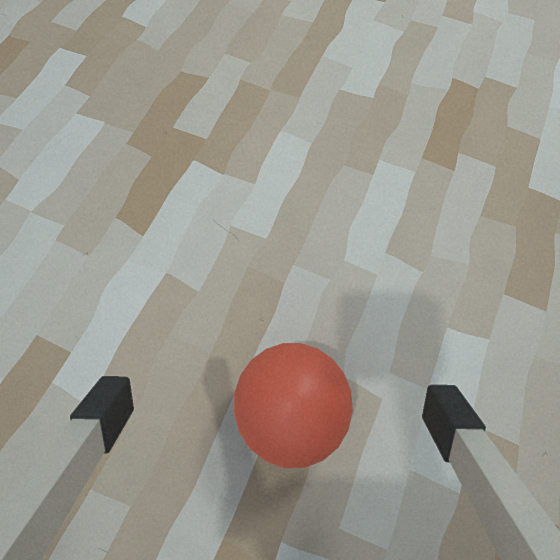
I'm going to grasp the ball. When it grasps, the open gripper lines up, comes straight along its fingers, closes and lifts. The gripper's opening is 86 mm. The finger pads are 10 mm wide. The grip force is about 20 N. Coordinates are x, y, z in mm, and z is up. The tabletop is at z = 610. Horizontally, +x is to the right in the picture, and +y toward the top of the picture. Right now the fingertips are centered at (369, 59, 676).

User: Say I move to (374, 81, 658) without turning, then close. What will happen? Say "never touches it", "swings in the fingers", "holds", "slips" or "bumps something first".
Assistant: never touches it

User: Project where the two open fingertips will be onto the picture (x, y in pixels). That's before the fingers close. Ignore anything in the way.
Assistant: (170, 334) and (408, 340)

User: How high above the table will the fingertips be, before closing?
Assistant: 48 mm

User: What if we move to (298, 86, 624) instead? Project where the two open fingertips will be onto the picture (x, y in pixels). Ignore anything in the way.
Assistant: (27, 338) and (215, 342)

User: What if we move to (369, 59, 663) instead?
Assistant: (147, 395) and (408, 402)
